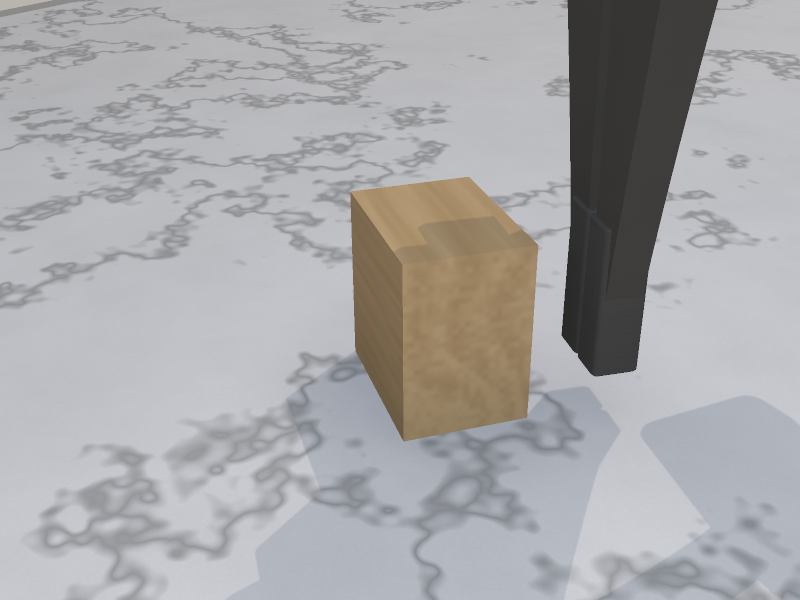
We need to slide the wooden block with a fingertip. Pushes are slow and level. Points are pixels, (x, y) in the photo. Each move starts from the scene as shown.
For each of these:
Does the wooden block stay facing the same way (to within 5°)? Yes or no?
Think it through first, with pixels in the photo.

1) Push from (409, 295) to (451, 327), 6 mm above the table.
Center of mass: (437, 303)
Looking along the push, its line passes 15 mm left of the center of mass.
Pushing on the left turns it clockwise.
Answer: No

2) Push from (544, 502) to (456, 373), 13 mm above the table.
Center of mass: (437, 303)
Looking along the push, its line passes 1 mm left of the center of mass.
That leaves almost no lever to turn it.
Answer: Yes
